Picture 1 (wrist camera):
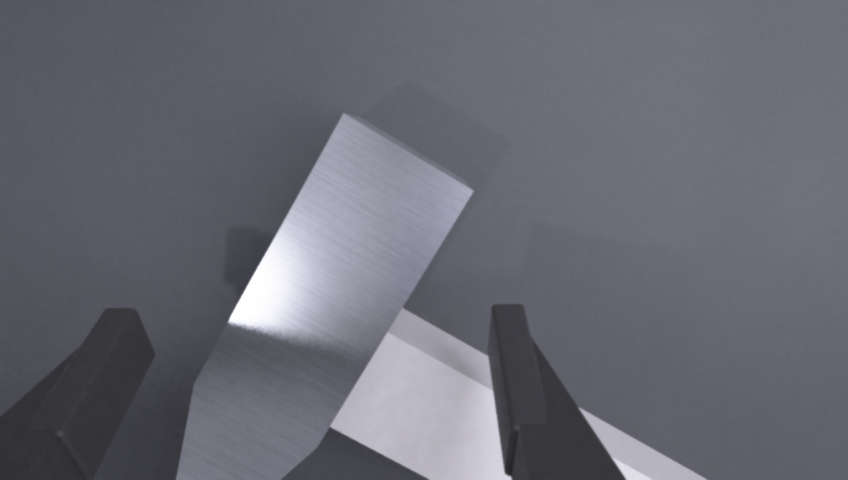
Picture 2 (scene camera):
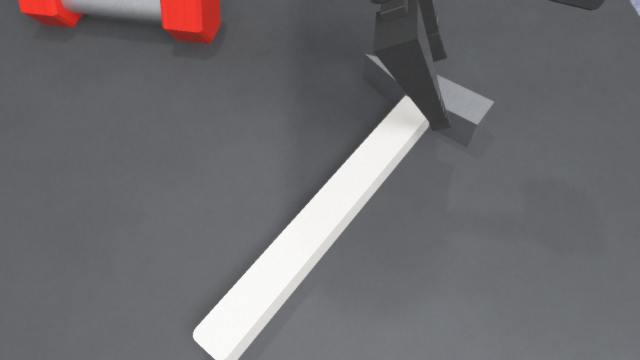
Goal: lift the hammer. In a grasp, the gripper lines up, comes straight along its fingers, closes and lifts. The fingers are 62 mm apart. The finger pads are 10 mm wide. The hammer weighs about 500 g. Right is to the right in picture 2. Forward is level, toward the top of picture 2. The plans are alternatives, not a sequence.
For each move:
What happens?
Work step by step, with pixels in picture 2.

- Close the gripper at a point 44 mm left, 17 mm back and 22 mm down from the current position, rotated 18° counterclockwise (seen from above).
Open fingertips: [367, 99] and [389, 162]
Their height above the table: 6 mm
Way in: a finger hits the hammer at [375, 155].
Answer: A finger hits the hammer on the way in.

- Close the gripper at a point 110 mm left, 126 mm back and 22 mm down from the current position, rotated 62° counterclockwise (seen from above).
Open fingertips: [245, 243] and [325, 297]
Their height above the table: 7 mm
Way in: clear.
The fingers overlap it by 17 mm from their tips.
Width at the pads: 24 mm
Once gripped, the pads press on it head-on.
Weight: about 500 g
Center of mass: [419, 112]
That's more twist than the pads can resist.
Answer: It swings in the fingers, since they grip too far from its center of mass.

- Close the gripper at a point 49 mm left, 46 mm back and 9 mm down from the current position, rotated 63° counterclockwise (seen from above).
Open fingertips: [338, 130] and [416, 170]
Their height above the table: 19 mm
Way in: clear.
The fingers overlap it by 3 mm from their tips.
Width at the pads: 23 mm
Once gripped, the pads press on it about 5° from head-on.
Weight: about 500 g
Center of mass: [419, 112]
That's more twist than the pads can resist.
Answer: It swings in the fingers, since they grip too far from its center of mass.

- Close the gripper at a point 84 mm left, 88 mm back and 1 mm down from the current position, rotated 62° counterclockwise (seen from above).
Open fingertips: [285, 173] and [368, 222]
Their height above the table: 28 mm
Way in: clear.
Between the pads: nothing. They close 6 mm short of it.
Answer: The fingers miss it, and close on air.

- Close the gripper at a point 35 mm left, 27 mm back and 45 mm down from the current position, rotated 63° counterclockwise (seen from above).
Open fingertips: [354, 141] and [423, 176]
Their height above the table: -17 mm
Way in: a finger hits the table at [420, 177].
Answer: A finger hits the table on the way in.
